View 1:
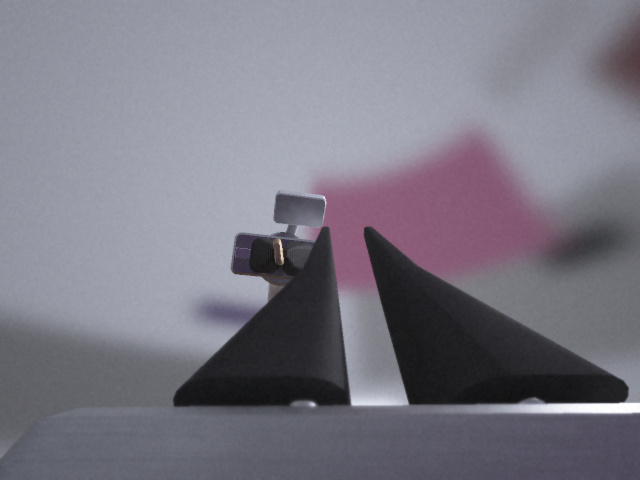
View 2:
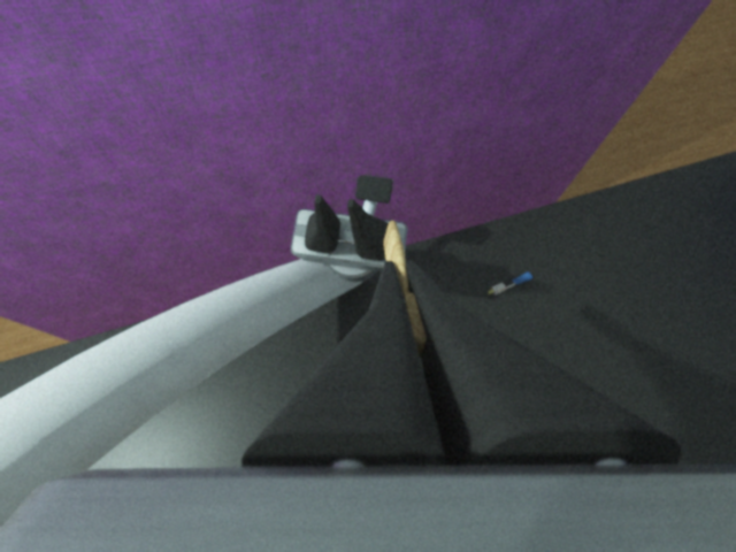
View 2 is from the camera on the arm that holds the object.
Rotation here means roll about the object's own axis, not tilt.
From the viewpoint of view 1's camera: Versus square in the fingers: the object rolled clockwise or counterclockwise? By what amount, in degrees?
13° counterclockwise
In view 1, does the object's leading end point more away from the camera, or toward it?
toward
